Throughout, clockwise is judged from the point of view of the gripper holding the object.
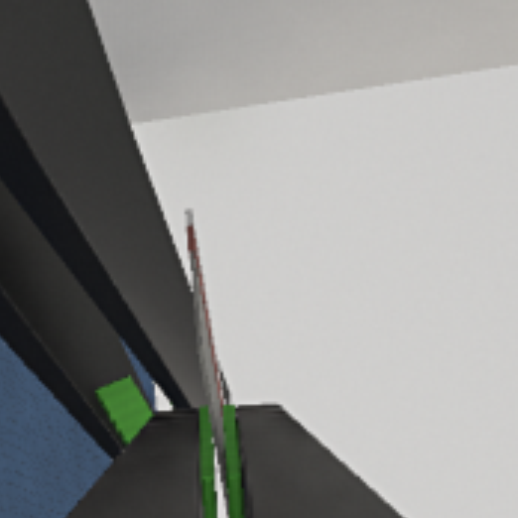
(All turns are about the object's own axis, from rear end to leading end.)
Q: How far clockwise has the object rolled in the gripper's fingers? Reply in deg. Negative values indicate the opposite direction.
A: -5
